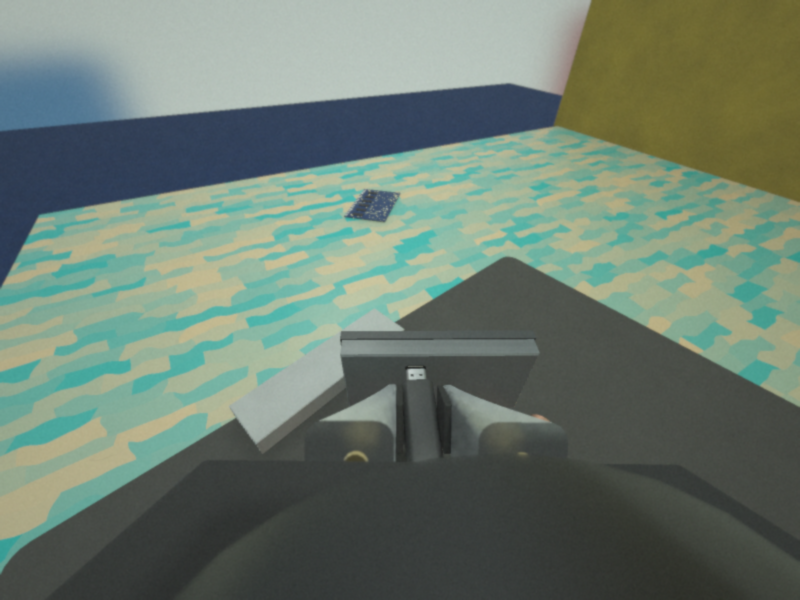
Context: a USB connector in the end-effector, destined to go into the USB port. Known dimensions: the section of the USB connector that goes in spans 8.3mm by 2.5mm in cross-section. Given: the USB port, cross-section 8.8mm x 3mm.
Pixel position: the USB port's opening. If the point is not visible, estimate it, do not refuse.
(415, 367)
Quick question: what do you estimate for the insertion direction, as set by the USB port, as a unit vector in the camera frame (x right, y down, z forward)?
[-0.02, -0.67, 0.74]
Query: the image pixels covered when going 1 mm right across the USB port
2.2
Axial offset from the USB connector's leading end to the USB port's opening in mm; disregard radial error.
3.7 mm
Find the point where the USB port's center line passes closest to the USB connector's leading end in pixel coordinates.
(416, 375)
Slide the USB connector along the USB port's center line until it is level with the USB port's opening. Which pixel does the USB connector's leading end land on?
(415, 363)
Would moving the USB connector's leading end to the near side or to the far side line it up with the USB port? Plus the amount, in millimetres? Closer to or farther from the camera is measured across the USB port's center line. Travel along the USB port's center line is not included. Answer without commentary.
Far side, 3.4 mm
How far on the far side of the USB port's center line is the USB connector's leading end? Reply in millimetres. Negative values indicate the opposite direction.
-3.4
